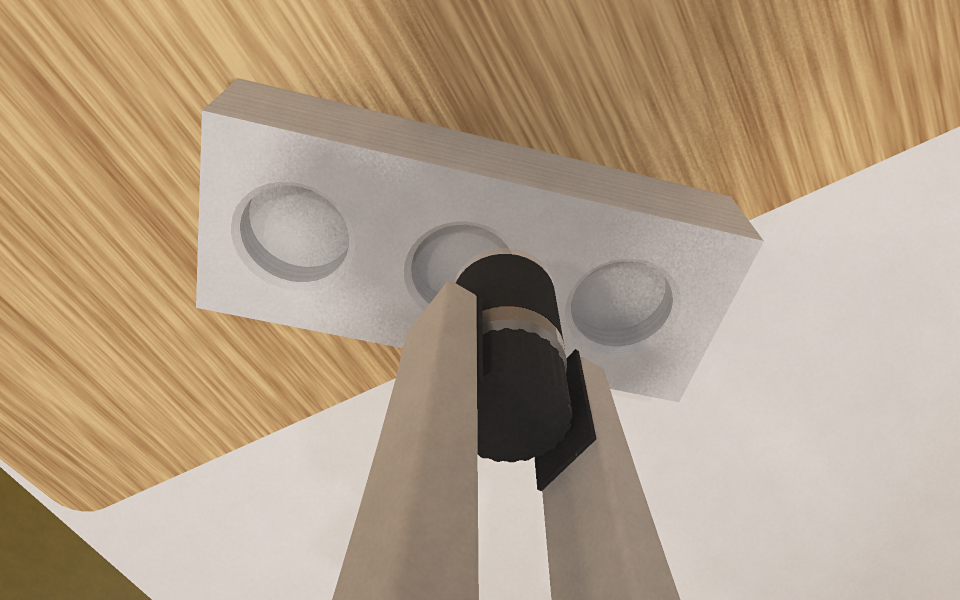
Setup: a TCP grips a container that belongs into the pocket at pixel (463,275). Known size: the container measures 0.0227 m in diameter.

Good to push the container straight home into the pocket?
No. Shift the container 10 mm to the left and 13 mm further from the camera. Then slide it straight in.
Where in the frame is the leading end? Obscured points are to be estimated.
[503, 287]
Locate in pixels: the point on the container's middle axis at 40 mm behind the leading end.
[509, 405]
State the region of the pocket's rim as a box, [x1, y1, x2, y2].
[410, 228, 515, 318]
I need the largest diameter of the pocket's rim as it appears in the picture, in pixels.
105 px
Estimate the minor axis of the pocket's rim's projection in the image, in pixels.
90 px
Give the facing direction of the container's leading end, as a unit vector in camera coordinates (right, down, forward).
[0.00, -0.54, 0.84]
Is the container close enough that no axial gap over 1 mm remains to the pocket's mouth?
No
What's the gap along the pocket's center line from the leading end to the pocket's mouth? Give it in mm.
28 mm
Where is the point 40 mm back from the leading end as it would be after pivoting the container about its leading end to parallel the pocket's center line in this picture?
[509, 405]
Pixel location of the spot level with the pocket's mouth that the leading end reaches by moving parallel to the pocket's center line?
[500, 232]
